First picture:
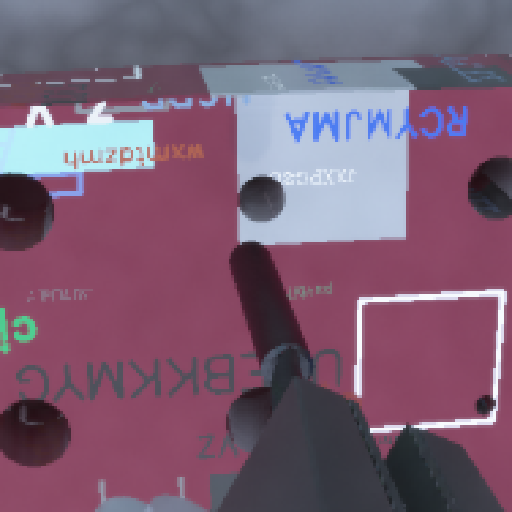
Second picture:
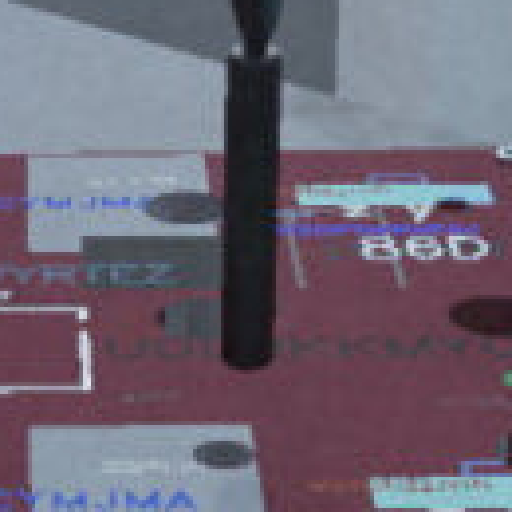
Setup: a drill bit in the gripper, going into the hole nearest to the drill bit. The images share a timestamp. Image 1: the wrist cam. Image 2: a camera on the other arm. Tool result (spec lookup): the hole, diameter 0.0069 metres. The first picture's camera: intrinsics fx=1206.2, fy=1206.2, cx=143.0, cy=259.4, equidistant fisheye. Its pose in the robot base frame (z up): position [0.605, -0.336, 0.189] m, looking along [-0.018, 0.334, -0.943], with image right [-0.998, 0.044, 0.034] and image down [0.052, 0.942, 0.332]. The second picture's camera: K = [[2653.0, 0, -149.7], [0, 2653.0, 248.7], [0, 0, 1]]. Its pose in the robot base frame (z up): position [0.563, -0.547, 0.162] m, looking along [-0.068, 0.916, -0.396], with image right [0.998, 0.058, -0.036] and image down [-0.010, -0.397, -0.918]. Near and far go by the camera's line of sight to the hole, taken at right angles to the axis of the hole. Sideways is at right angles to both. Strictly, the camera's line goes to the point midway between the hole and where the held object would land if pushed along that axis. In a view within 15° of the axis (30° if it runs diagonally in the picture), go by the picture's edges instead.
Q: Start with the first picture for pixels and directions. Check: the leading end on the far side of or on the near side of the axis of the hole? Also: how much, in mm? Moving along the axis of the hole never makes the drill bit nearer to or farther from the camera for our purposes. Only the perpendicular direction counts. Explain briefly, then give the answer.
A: The first picture: leading end at [249, 259], hole at [261, 199]
The second picture: leading end at [246, 362], hole at [223, 454]
Let g be the gap along the axis, d the offset away from the first picture's camera, and s the offset to the right in the first picture
s ≈ -4.7 mm
In the first picture it looks 7.0 mm out along the axis: 0.31 g + 0.95 d + 0.04 s = 7.0
In the second picture it looks 10.3 mm out along the axis: 0.88 g + 0.42 d - 0.19 s = 10.3
Solving: g = 8.4 mm, d = 4.8 mm
So: Far side, 4.8 mm
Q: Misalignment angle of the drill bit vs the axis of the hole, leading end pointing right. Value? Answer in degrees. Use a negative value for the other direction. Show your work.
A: Leading end at [249, 259]
30 mm back along its center line: [280, 346]
If it were straight, that would be at [280, 346]
The difference has a component of 0.0 px right
At about 8.69 px/mm, that's 0.0 / 8.69 = 0.0 mm
Its rear end leans asin(0.0 / 30) = 0° that way
So: 0
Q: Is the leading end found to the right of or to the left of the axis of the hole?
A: Left
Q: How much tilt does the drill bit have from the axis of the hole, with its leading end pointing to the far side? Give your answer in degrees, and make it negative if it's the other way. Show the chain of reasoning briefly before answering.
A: If it were straight, the drill bit would be seen about 21° from end-on
It's seen about 21° from end-on
Its rear end leans 21 - 21 = 0°
So: 0
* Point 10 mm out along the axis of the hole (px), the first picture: [271, 220]
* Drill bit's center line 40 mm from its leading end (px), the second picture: [255, 19]
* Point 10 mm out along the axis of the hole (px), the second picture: [225, 373]
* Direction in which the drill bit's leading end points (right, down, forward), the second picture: [0.04, 0.92, 0.40]
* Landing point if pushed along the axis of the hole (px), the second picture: [244, 428]
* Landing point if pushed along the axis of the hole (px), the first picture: [243, 240]
